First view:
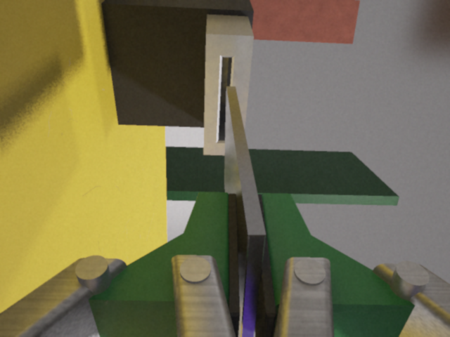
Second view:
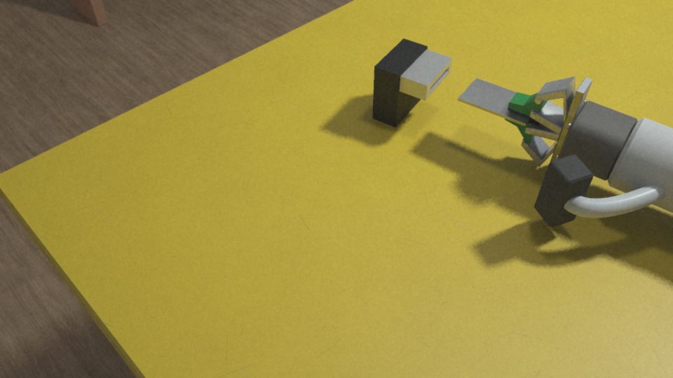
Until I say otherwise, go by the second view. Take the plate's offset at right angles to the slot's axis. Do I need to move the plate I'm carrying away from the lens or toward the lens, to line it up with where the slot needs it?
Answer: I need to move it away from the lens.
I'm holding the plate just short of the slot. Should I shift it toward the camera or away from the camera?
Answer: I should shift it away from the camera.
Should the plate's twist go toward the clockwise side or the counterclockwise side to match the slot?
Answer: clockwise
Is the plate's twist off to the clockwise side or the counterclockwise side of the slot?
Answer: counterclockwise
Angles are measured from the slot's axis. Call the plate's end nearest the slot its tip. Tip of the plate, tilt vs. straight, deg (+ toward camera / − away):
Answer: -3°
